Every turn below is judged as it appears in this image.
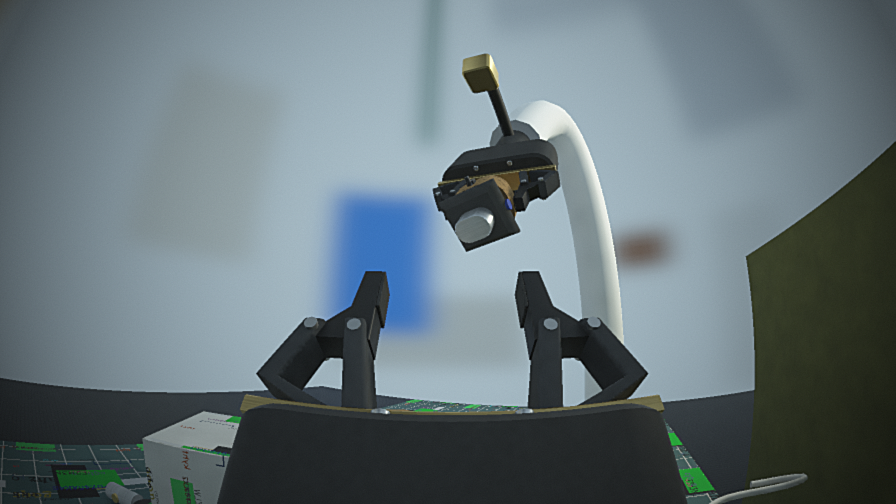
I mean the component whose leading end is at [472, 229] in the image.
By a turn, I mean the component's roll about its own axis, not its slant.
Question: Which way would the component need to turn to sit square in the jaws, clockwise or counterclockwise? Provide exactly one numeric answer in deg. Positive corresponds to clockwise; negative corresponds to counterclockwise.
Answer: +15.0
